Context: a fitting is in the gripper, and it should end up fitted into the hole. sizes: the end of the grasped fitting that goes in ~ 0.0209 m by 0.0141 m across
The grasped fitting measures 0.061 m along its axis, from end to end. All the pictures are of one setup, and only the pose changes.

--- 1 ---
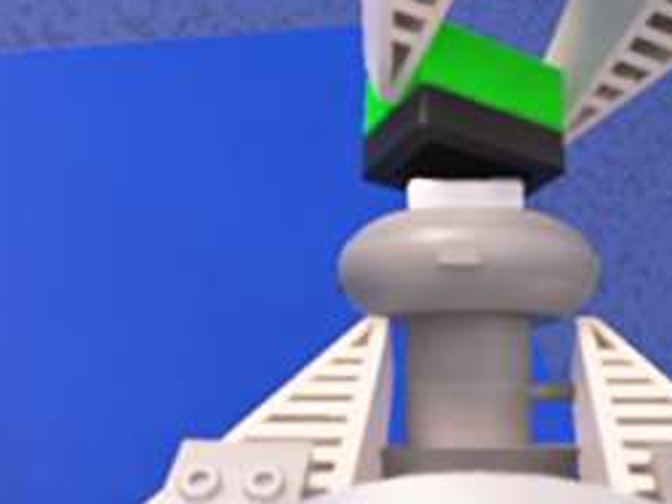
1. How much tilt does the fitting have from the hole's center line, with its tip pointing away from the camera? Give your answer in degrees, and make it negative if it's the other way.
-11
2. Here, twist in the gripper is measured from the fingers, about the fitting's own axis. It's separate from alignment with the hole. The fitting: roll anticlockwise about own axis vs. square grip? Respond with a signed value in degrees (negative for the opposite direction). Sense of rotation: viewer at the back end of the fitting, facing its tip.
+3
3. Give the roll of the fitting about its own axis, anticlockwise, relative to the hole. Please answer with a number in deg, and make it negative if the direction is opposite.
+36
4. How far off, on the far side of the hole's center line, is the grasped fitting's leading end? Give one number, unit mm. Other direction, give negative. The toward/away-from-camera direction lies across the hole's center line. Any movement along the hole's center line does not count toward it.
-2.2
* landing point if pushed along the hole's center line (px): [468, 170]
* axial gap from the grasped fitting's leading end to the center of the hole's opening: 4.6 mm

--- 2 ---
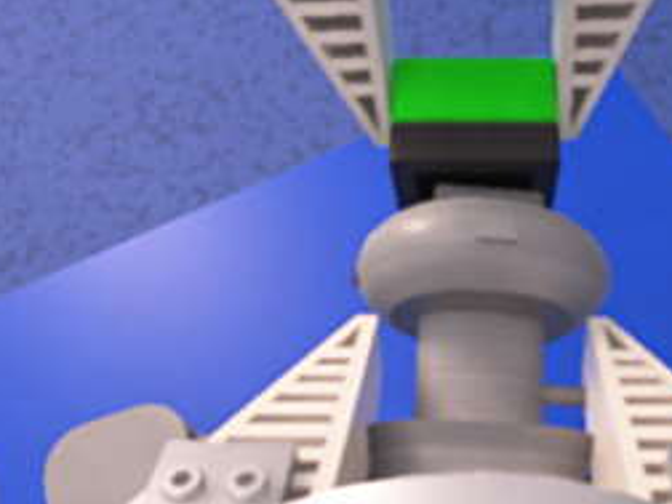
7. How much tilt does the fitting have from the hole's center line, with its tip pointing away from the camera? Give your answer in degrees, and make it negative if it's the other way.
+2
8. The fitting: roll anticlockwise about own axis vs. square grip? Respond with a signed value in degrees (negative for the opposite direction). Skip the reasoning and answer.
-6
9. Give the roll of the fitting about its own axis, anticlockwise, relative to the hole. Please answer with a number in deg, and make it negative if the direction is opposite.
-6
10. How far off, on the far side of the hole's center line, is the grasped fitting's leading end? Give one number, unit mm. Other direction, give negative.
-0.8
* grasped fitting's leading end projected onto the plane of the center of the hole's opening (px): [485, 189]
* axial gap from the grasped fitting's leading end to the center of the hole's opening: 3.5 mm

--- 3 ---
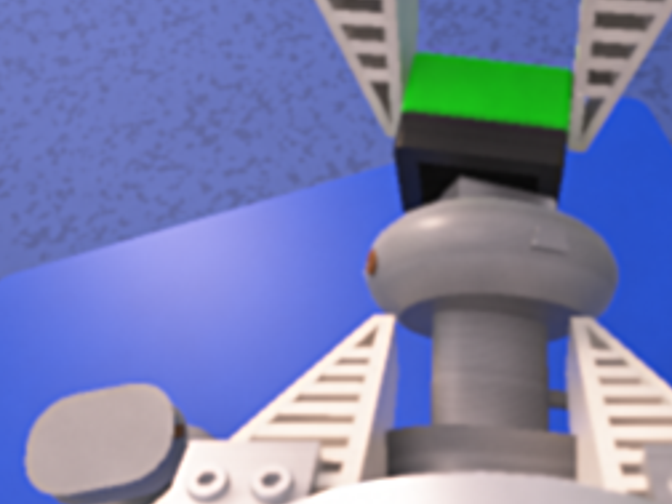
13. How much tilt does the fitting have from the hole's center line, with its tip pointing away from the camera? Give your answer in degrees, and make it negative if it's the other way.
-4
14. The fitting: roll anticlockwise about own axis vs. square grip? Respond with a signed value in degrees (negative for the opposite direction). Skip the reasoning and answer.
-25
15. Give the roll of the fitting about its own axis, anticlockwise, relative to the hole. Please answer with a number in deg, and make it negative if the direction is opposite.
-25
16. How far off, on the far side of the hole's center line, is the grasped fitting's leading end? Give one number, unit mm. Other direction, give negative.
-1.5
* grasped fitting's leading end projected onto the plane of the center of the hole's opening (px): [494, 190]
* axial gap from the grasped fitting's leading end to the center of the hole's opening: 2.6 mm

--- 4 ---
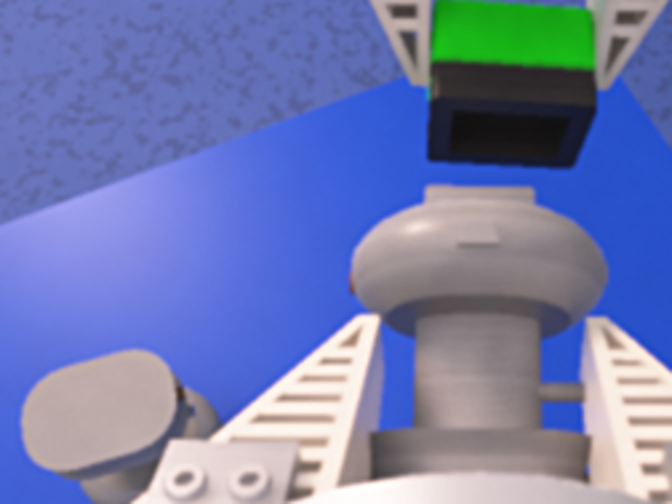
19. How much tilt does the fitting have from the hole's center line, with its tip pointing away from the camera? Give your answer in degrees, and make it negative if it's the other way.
0
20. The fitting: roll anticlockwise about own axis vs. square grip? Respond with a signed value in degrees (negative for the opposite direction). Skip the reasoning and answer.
0
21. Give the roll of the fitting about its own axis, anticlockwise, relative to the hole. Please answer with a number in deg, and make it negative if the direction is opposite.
+5
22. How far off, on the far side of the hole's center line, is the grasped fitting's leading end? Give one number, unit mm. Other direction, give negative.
-1.3
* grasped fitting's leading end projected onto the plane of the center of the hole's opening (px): [480, 132]
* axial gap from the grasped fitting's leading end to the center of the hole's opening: 15.8 mm

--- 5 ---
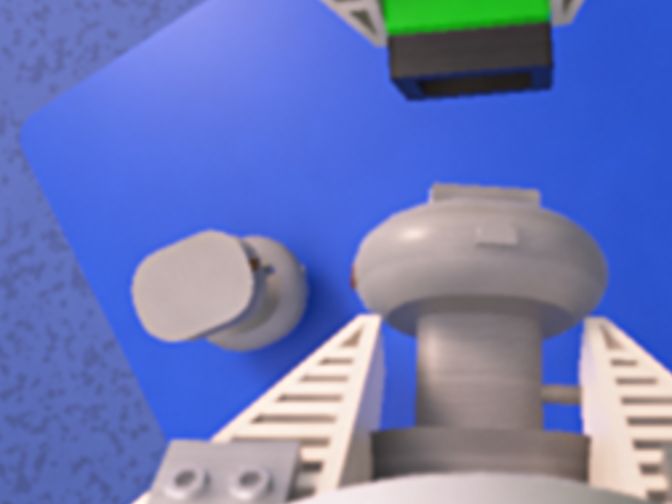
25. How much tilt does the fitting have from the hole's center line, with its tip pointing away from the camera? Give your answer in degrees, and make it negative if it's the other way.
+22
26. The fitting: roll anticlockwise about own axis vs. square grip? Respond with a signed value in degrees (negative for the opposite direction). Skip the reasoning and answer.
-7
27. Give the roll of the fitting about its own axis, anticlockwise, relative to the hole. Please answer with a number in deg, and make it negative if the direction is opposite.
-12
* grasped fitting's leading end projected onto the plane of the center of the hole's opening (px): [472, 72]
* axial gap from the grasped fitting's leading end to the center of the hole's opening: 25.7 mm

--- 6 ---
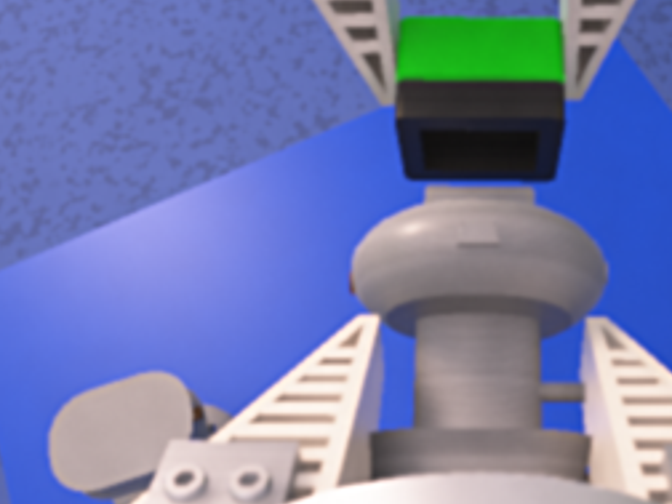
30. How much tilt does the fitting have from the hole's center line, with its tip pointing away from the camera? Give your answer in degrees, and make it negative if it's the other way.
0
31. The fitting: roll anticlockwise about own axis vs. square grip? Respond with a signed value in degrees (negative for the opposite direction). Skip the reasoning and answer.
0
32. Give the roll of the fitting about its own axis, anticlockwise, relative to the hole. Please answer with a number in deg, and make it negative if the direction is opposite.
0
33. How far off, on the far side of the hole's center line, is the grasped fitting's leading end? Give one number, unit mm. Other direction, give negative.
0.0
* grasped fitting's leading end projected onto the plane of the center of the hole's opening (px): [480, 151]
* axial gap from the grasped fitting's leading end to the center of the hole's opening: 11.3 mm

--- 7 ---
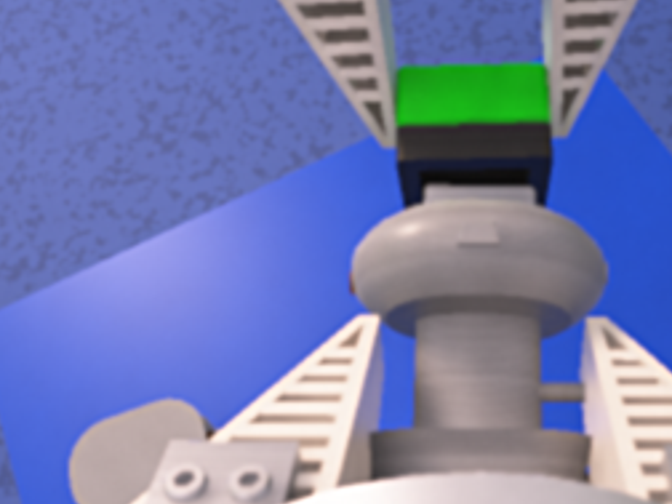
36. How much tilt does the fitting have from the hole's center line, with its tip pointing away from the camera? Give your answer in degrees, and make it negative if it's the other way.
-1
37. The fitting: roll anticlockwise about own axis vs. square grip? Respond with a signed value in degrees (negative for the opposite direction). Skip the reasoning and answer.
0
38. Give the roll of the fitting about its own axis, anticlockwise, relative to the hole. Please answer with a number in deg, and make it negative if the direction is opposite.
0
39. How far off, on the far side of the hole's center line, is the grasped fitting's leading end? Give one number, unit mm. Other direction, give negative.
-14.8
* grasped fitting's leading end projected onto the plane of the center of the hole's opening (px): [478, 153]
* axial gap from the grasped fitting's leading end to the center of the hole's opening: 10.9 mm

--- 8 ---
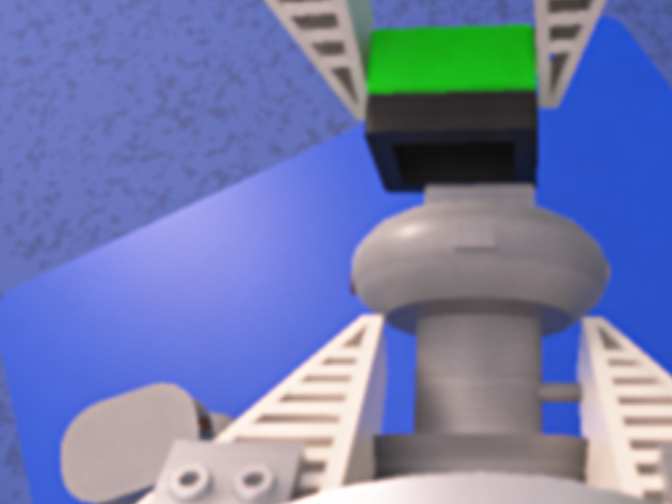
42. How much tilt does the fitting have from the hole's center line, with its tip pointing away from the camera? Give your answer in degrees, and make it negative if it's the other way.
-2
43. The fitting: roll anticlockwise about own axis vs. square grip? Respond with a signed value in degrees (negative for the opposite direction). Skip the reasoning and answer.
+2
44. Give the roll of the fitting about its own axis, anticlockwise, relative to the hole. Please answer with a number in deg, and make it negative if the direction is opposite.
-2
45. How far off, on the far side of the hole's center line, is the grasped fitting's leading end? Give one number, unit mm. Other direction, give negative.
+0.2
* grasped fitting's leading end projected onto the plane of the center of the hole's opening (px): [481, 164]
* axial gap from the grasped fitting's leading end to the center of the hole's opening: 7.7 mm
